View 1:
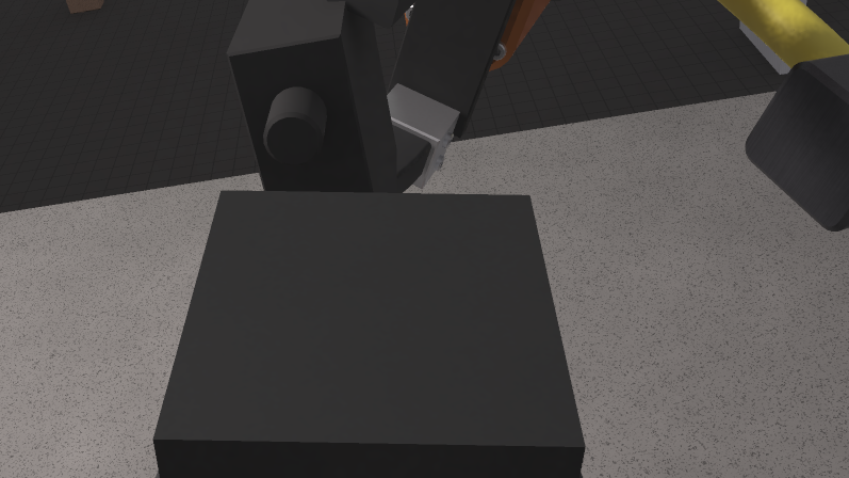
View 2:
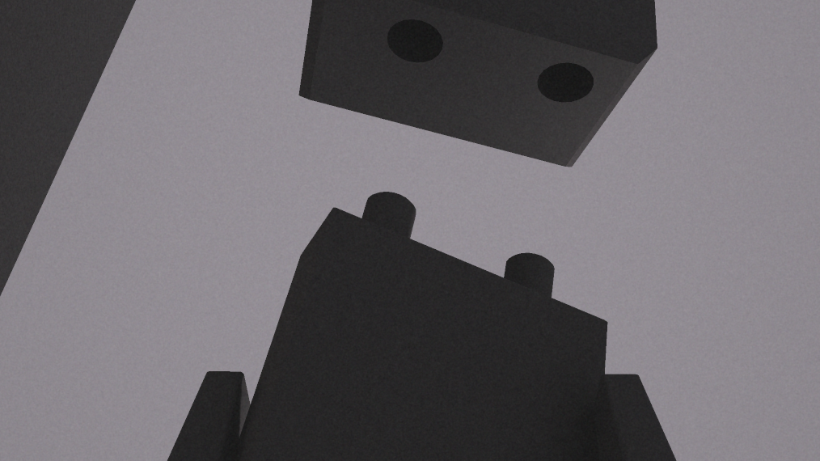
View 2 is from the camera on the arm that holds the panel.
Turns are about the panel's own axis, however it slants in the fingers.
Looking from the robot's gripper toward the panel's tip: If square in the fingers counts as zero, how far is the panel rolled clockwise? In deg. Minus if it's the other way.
+25
